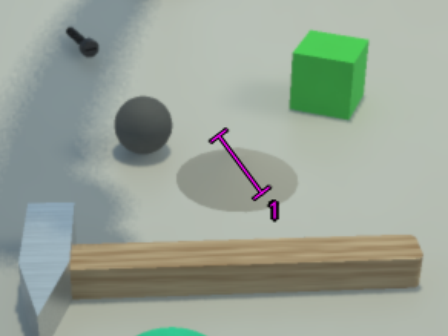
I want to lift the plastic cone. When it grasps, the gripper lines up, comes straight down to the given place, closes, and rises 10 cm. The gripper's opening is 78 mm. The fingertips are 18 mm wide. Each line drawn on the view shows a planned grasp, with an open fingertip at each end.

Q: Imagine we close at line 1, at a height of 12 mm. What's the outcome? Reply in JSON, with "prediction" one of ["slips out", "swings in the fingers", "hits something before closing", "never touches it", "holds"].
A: {"prediction": "slips out"}
